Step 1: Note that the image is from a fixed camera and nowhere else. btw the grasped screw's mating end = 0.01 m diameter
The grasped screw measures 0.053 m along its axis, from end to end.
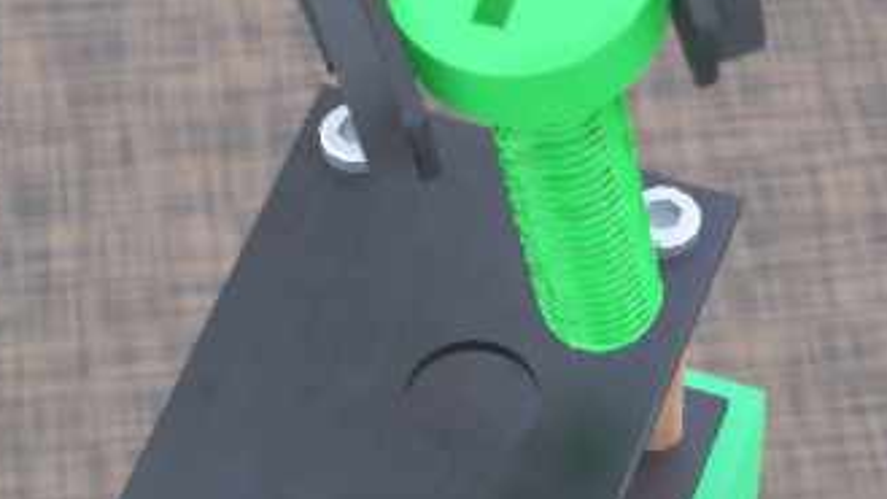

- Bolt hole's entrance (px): (472, 396)
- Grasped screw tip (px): (601, 299)
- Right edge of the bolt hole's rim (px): (540, 395)
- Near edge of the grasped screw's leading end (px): (604, 352)
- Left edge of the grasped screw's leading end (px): (542, 303)
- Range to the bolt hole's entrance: 28.3 cm
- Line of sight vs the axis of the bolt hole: 33 degrees
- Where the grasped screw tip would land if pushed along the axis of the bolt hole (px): (600, 369)
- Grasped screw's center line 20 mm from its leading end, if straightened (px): (603, 147)
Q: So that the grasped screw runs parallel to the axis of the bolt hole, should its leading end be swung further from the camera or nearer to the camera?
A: Nearer
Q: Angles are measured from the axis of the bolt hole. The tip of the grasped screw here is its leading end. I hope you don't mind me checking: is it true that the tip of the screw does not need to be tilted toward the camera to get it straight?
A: No
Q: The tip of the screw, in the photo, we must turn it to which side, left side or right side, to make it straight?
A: left
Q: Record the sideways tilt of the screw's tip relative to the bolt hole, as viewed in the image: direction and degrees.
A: Right, 7°
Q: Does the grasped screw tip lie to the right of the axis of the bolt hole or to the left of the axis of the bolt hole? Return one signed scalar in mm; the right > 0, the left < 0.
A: 10.7
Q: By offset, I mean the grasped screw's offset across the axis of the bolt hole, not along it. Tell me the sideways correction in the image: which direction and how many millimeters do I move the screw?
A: Left, 10.7 mm
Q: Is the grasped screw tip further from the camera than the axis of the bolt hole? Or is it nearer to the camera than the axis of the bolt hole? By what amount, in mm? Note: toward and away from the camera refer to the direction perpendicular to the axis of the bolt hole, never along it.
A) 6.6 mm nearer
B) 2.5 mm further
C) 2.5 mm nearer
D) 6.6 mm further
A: B
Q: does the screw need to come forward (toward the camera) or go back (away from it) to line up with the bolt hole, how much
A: forward, 2.5 mm
